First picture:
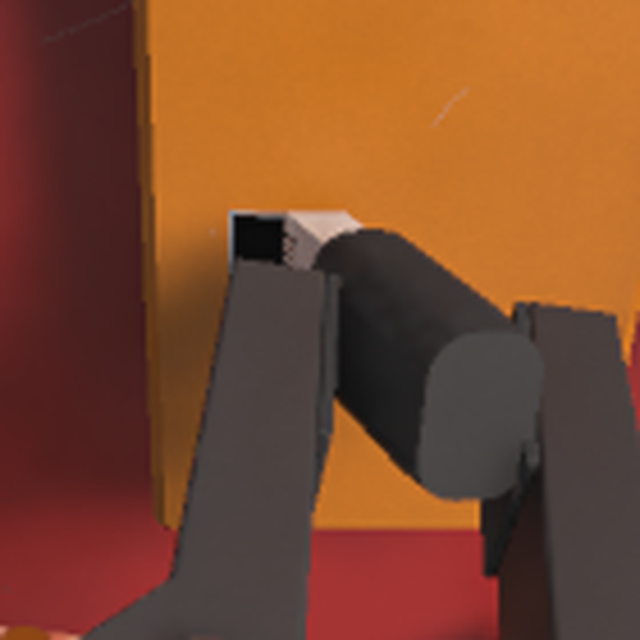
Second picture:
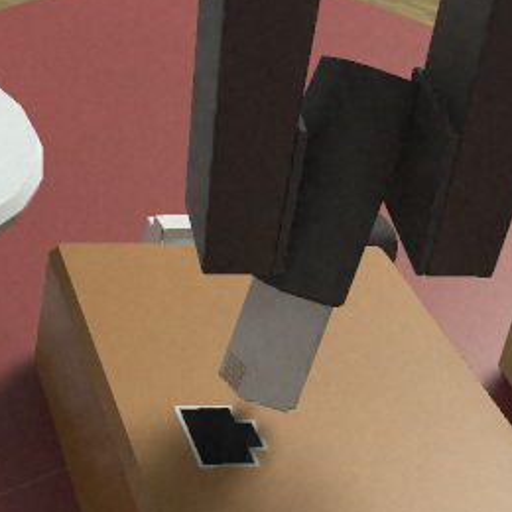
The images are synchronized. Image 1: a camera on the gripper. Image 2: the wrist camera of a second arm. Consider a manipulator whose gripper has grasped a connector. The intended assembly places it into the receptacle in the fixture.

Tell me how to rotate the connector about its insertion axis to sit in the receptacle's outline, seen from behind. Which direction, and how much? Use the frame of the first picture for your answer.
Counterclockwise, 6 degrees

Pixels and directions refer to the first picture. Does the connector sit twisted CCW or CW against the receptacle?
It sits twisted 6° CW.

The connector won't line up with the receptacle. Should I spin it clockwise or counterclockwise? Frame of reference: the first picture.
Spin it 6° counterclockwise.

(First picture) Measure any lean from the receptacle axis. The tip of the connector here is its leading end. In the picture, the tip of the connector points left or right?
left

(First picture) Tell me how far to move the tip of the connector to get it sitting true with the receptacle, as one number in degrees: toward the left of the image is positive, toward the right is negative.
-17°

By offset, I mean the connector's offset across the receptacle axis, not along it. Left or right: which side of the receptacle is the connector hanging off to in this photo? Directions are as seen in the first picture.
right

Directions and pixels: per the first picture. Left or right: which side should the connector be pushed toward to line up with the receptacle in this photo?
left

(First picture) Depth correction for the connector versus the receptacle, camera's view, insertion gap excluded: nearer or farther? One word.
farther

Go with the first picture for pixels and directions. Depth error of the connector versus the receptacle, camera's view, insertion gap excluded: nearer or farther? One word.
nearer

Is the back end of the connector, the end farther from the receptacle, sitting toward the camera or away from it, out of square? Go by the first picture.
Toward the camera

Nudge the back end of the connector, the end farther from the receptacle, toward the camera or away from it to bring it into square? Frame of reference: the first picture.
Away from it

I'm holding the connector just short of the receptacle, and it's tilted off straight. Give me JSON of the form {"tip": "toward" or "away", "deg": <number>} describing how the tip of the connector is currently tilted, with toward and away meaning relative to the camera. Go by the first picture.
{"tip": "away", "deg": 18}
